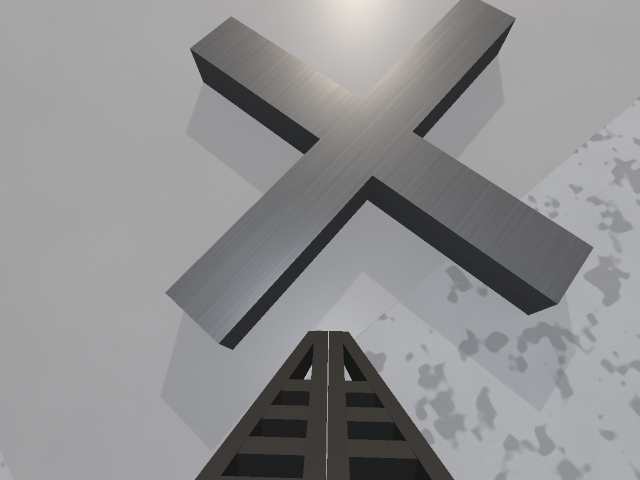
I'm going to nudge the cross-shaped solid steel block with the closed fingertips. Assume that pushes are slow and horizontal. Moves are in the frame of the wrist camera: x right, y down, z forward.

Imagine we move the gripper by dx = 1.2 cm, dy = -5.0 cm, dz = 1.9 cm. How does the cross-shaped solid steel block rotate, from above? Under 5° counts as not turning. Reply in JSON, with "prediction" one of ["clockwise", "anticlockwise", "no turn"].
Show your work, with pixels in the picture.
The push goes from (328, 339) to (366, 161).
In the picture, it goes mostly up.
The center of mass is at (364, 150).
The push's line passes through the center of mass.
Pushing up, through the center of mass, slides it with almost no turn.
Answer: {"prediction": "no turn"}
